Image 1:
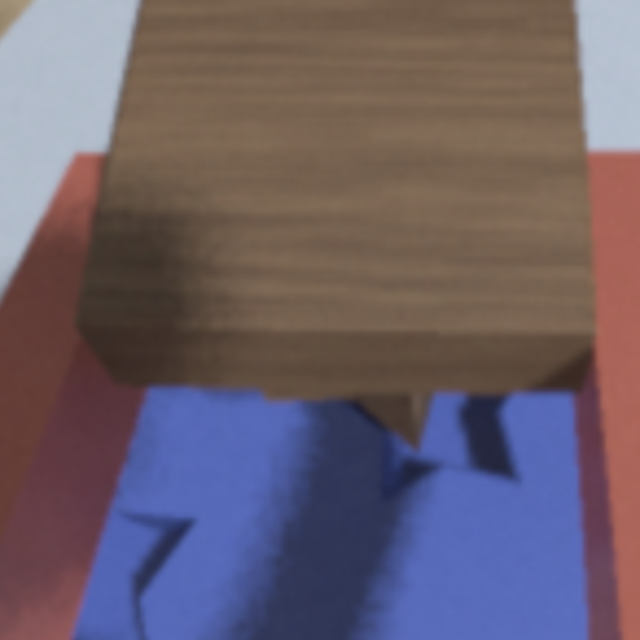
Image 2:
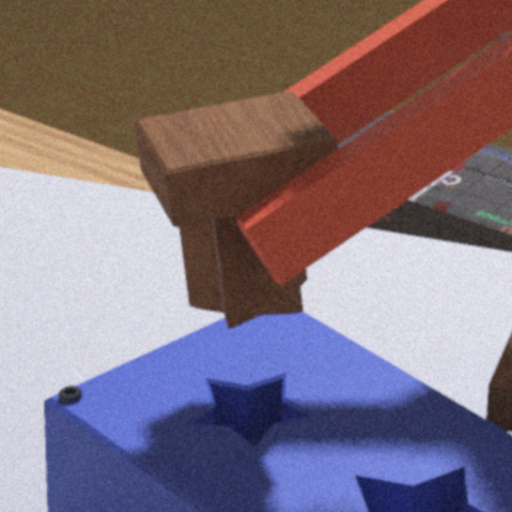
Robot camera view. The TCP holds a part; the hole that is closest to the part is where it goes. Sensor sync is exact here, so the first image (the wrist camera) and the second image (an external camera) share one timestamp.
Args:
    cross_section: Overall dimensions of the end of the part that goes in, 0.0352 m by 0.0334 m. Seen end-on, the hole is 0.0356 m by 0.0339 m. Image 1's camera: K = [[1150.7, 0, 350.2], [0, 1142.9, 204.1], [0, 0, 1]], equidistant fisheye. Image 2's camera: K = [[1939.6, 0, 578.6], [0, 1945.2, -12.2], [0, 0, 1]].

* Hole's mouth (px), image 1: [435, 402]
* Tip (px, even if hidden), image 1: [381, 335]
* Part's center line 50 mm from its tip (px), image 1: [346, 128]
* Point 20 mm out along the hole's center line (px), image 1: [411, 365]
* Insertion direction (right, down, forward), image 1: [0.24, 0.43, 0.87]
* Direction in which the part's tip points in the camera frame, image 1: [0.09, 0.52, 0.85]
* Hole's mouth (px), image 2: [249, 406]
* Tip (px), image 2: [254, 303]
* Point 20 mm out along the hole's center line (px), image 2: [250, 348]
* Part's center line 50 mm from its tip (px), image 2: [234, 140]
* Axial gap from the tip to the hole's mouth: 35.5 mm
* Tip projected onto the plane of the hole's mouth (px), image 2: [252, 408]
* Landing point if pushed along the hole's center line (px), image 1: [428, 405]
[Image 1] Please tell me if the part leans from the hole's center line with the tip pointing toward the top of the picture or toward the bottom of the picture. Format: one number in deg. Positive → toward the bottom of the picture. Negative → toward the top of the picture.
5
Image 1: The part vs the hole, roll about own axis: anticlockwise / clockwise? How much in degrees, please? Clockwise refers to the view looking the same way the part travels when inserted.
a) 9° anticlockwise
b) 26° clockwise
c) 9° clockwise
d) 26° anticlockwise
b
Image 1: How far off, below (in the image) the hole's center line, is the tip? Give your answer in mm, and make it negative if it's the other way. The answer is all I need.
0.5
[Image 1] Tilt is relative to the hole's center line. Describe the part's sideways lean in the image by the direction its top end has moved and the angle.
Right, 9°
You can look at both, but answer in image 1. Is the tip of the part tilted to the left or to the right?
The tip is tilted to the left.
